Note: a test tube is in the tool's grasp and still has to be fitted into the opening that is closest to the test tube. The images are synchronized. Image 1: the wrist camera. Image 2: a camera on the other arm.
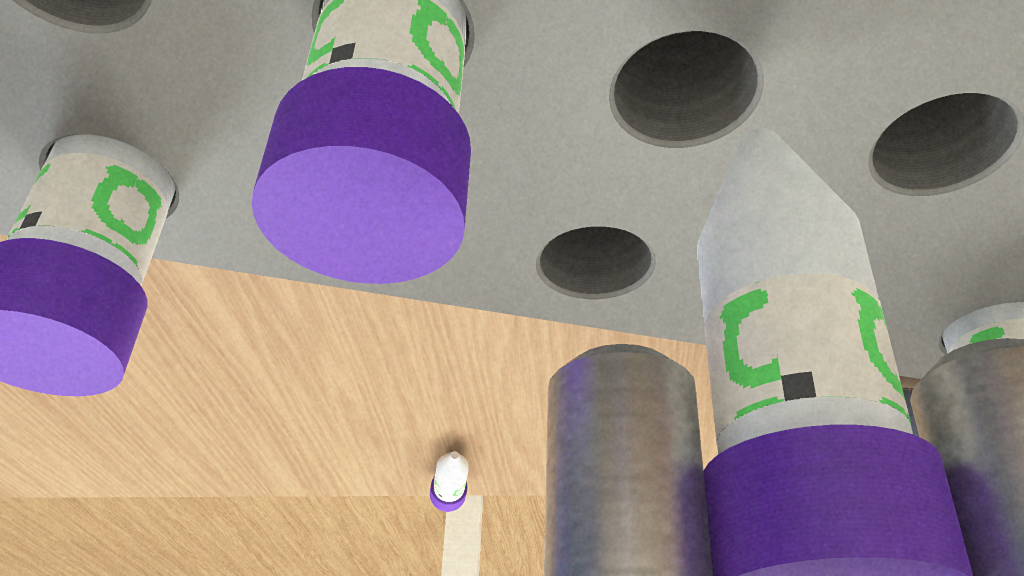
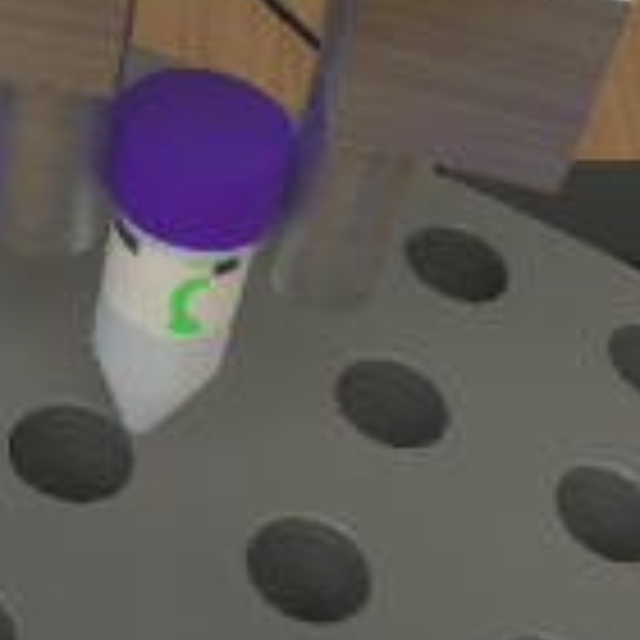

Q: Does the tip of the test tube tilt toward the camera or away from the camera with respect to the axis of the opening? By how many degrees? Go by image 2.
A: Away, 1°
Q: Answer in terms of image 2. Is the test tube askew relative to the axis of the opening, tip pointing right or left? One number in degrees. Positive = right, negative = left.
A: 1
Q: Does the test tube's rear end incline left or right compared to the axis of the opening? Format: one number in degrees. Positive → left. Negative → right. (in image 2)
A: 1
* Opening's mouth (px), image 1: (685, 93)
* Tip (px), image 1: (759, 141)
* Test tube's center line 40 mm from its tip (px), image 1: (828, 537)
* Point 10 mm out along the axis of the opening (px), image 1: (694, 161)
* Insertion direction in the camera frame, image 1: [0.03, -0.80, 0.59]
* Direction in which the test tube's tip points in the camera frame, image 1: [0.04, -0.81, 0.58]
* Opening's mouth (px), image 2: (72, 449)
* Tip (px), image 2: (138, 420)
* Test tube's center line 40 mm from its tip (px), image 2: (200, 155)
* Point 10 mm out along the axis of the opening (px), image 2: (85, 392)
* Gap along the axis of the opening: 7.4 mm
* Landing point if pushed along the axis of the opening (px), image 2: (127, 461)
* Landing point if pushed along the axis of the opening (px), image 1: (749, 91)
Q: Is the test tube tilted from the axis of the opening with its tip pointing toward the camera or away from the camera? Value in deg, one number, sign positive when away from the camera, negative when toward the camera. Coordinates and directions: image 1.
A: -1
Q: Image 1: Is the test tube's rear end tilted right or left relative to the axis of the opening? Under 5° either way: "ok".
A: ok
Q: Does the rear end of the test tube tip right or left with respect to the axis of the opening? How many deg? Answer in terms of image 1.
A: Left, 1°
